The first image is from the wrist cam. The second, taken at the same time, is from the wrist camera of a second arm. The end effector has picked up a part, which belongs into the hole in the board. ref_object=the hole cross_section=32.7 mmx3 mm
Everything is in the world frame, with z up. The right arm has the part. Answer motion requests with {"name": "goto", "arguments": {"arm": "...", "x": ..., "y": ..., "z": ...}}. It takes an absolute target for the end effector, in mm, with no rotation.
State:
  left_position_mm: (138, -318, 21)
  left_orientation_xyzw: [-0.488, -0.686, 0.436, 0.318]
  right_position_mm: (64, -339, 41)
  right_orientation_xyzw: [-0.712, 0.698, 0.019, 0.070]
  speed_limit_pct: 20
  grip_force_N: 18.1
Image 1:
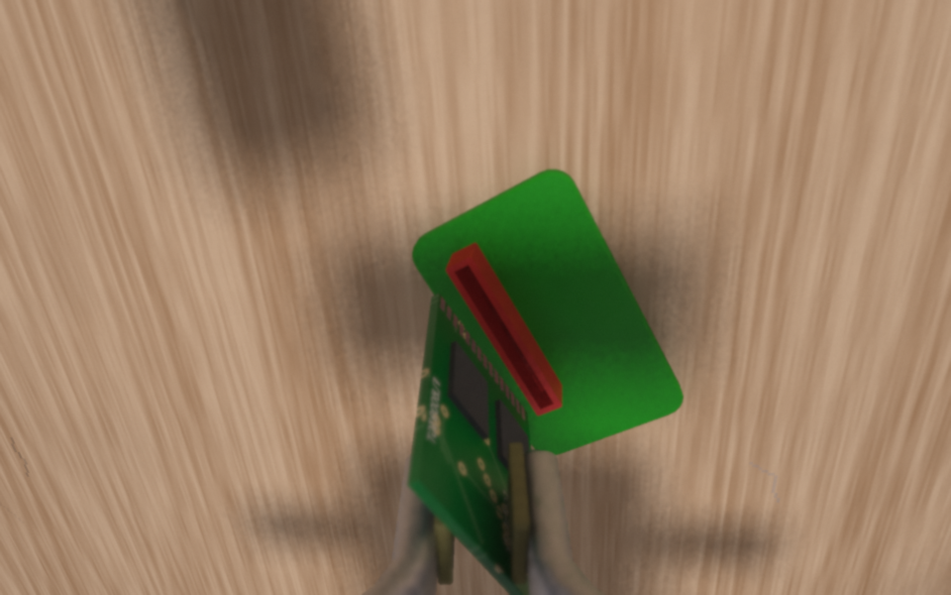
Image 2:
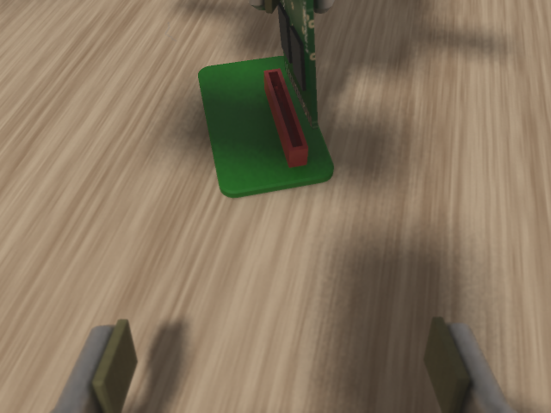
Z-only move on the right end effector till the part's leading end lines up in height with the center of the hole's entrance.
{"name": "goto", "arguments": {"arm": "right", "x": 64, "y": -339, "z": 38}}
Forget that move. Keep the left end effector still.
{"name": "goto", "arguments": {"arm": "left", "x": 138, "y": -318, "z": 21}}
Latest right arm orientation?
[-0.712, 0.698, 0.019, 0.070]
